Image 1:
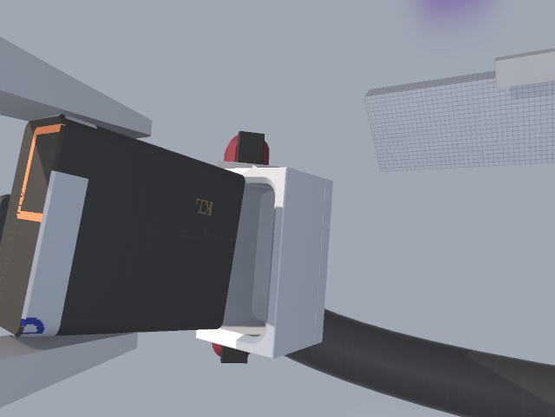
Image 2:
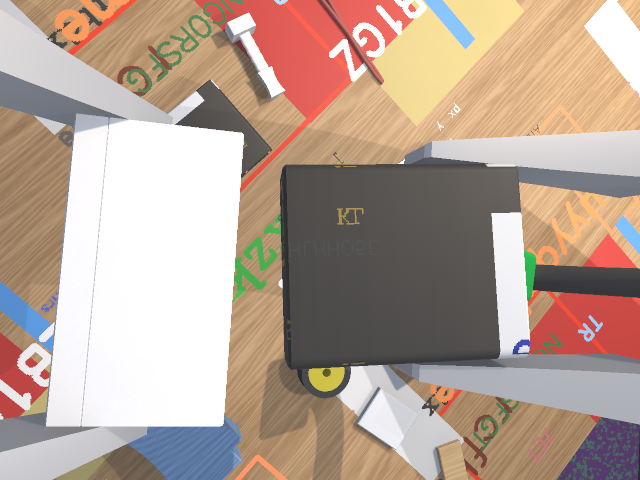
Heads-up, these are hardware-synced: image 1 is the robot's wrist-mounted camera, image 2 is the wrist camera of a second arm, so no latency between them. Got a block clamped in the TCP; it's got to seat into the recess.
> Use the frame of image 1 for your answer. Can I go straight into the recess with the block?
No. Tilt the block's tail end 6° toward the bottom of the picture and 5° toward the viewer, pivoting on its leading end. Shift the block 3.2 mm toward the bottom of the picture. Then guide it straight in.
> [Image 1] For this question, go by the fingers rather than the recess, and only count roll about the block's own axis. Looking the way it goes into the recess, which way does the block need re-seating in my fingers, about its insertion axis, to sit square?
Counterclockwise
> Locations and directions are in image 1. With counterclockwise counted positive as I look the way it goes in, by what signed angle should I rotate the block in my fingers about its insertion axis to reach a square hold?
3°
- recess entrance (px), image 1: (238, 257)
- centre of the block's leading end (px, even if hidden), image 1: (213, 248)
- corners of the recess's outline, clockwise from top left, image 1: (218, 182), (273, 182), (261, 340), (206, 327)
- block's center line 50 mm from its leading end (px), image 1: (66, 226)
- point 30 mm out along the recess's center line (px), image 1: (176, 258)
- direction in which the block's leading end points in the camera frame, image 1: [0.62, 0.17, 0.76]
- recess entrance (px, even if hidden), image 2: (230, 276)
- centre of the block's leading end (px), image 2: (283, 267)
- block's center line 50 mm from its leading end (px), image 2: (469, 261)
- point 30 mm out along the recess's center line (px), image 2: (344, 282)
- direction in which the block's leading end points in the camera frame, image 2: [-0.99, 0.02, -0.12]
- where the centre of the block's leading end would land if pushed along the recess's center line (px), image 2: (231, 263)
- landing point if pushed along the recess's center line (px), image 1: (238, 248)
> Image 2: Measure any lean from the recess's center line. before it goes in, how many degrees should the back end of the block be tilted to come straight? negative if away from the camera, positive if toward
-6°
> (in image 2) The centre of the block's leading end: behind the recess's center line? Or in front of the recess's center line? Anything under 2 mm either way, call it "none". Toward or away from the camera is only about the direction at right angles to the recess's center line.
none
